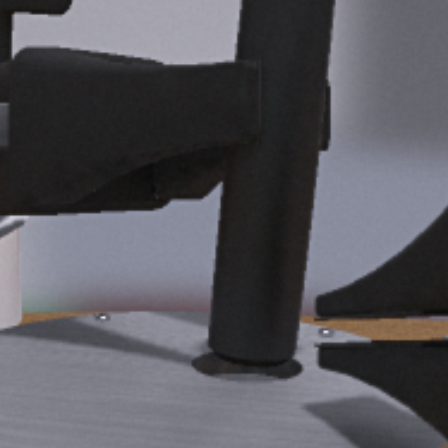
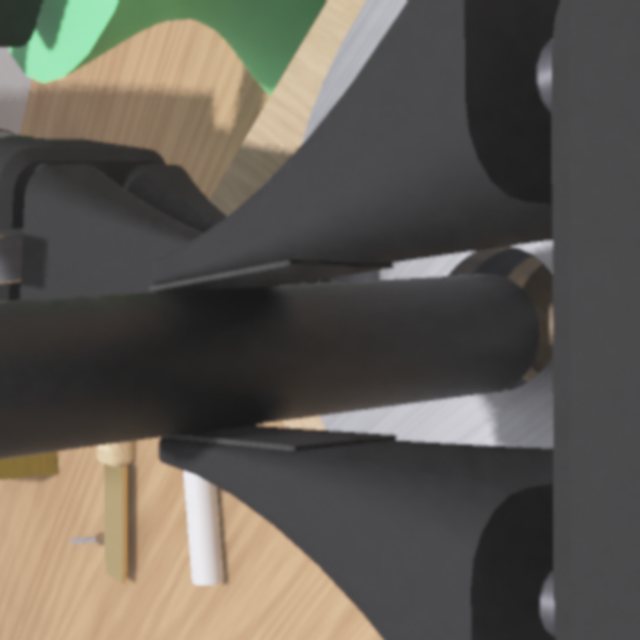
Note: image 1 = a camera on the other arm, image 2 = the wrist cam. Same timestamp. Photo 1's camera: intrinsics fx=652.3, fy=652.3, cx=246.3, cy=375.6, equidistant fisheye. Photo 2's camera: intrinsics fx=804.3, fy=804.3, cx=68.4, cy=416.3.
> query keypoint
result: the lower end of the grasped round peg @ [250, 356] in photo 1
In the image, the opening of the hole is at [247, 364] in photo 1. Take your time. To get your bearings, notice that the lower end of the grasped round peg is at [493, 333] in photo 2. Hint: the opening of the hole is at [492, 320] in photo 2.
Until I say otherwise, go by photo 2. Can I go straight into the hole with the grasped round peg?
No. Swing the grasped round peg's rear end 3 deg toward the top of the picture, pivoting on its tip. Shift the grasped round peg 2.2 mm toward the top of the picture. Then guide it straight in.
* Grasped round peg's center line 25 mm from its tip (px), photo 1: [262, 242]
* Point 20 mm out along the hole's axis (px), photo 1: [251, 272]
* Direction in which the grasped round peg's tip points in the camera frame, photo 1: [-0.10, 0.95, 0.29]
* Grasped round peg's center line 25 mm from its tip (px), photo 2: [375, 344]
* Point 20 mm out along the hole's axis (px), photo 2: [403, 321]
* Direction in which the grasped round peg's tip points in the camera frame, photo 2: [0.92, -0.11, 0.38]
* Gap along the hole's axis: 1.1 mm
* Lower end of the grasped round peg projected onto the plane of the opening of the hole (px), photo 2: [498, 333]
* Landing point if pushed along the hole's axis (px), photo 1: [250, 361]
